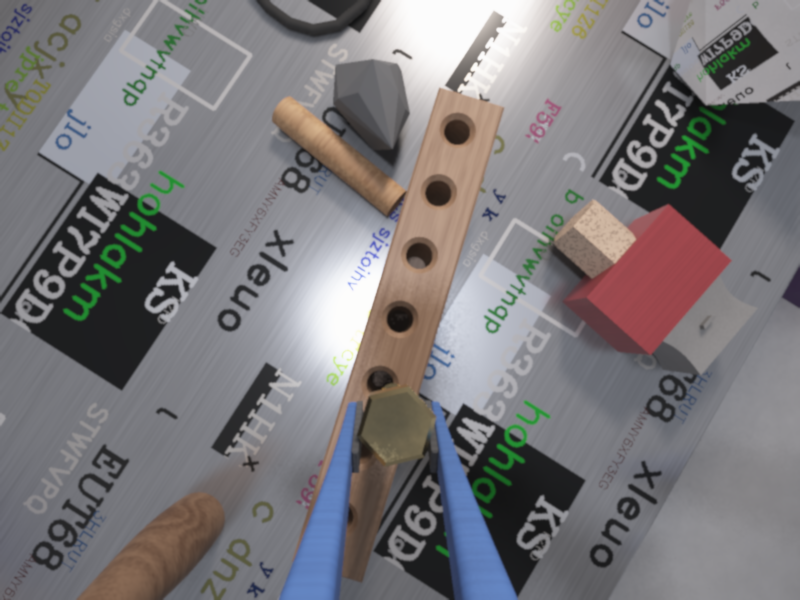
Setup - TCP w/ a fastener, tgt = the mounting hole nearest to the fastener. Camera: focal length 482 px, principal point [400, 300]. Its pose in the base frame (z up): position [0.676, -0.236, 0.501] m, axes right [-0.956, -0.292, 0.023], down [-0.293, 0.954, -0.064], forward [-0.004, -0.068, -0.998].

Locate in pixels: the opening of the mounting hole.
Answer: [380, 384]
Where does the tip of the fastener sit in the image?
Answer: [393, 397]
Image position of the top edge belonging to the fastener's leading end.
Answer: [393, 383]
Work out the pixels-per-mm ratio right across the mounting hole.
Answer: 2.6
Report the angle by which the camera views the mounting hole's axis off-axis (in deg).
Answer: 6
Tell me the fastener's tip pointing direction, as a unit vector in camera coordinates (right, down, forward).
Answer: [-0.03, 0.10, 0.99]
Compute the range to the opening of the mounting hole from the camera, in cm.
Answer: 19.0 cm
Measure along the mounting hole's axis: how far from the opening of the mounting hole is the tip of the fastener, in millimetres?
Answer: Unclear from nearly end-on: roughly 8 to 28 mm. A side view would settle it.
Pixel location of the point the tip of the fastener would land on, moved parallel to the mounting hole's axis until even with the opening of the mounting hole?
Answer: [392, 391]
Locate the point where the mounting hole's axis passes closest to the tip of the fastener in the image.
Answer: [379, 389]
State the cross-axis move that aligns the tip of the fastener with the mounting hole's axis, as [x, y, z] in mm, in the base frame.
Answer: [5.5, -1.0, 0.0]
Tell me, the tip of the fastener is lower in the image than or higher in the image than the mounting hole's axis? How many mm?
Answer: 3 mm lower
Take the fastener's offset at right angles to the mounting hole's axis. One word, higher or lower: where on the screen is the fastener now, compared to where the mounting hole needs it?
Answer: lower
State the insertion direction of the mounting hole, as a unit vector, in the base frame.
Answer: [0.00, 0.00, -1.00]
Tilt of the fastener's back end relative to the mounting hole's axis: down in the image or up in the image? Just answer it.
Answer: up
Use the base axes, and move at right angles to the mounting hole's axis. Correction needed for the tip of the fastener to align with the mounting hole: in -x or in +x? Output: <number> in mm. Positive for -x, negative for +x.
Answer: -5
